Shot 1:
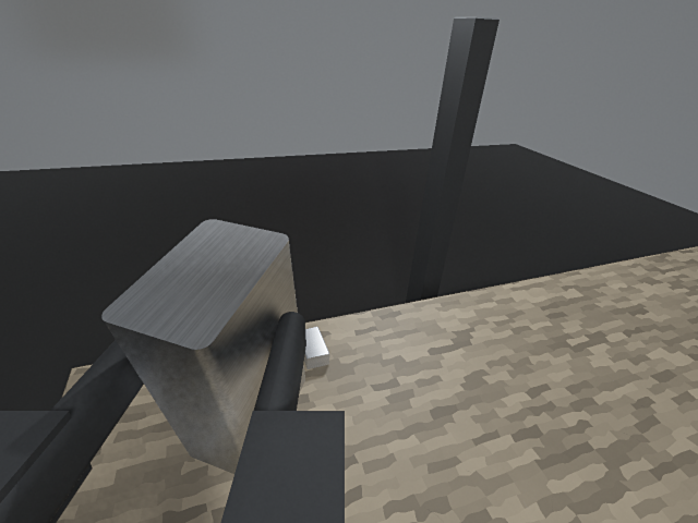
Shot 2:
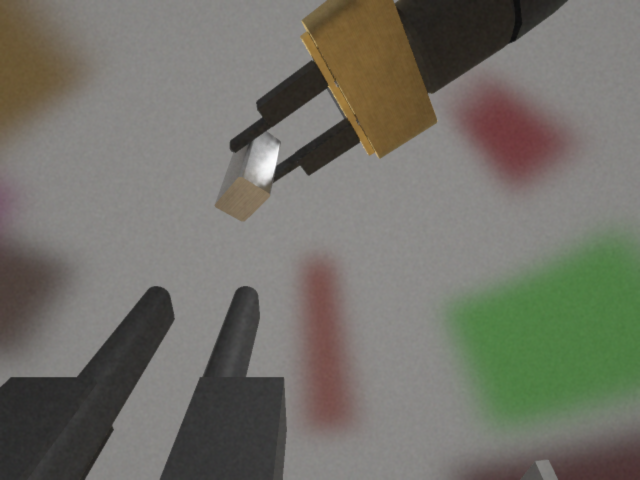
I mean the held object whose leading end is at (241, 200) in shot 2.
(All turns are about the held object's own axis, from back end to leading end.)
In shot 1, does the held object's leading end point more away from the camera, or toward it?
Away

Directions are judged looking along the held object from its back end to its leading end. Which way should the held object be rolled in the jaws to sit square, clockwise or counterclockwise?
Counterclockwise
